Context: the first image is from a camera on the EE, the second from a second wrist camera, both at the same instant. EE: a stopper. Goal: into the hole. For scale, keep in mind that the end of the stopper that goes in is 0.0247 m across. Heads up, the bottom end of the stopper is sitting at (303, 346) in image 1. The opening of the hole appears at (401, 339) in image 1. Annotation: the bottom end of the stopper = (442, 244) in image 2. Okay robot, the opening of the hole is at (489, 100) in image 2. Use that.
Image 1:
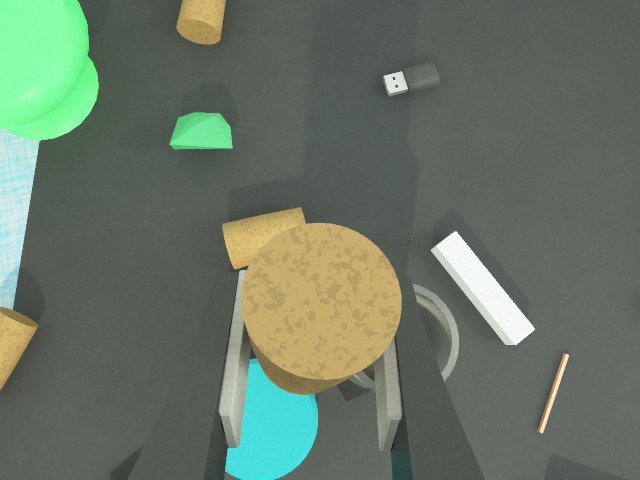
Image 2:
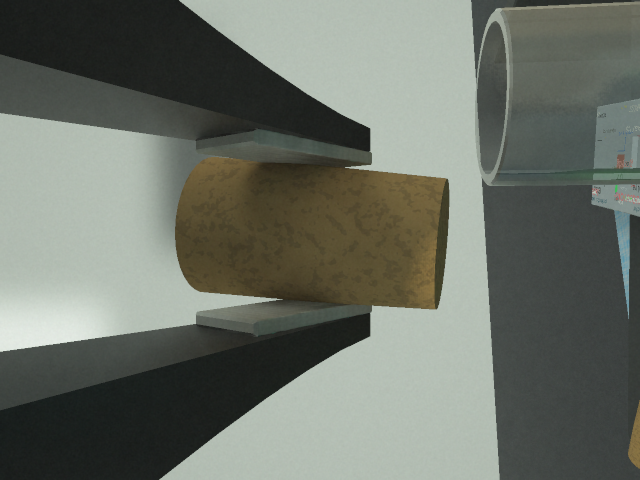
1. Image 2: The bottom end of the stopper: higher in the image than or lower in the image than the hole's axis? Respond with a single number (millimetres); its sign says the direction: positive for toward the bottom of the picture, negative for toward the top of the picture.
24.3
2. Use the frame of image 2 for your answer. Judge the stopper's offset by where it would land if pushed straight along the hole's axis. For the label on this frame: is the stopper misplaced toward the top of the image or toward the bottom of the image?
Bottom
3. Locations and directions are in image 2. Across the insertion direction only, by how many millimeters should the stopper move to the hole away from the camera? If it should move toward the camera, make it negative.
+5.0 mm
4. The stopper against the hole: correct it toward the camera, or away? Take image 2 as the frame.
away
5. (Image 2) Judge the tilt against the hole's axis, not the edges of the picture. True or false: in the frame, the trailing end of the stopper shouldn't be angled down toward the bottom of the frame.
False
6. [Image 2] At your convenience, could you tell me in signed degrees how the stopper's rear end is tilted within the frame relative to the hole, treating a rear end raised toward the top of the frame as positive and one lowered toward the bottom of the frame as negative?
+3°
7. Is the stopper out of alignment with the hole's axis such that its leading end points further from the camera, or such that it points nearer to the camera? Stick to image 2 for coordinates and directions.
Nearer
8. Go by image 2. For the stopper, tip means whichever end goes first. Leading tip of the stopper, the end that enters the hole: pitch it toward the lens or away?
Away
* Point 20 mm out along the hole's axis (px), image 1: (417, 339)
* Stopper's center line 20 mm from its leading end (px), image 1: (310, 328)
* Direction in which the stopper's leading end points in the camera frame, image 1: [-0.10, 0.38, 0.92]
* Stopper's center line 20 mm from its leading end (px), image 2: (329, 234)
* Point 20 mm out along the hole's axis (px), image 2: (372, 103)
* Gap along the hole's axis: 8.2 mm
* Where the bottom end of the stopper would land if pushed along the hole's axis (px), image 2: (492, 244)
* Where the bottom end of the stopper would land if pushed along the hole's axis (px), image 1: (304, 346)
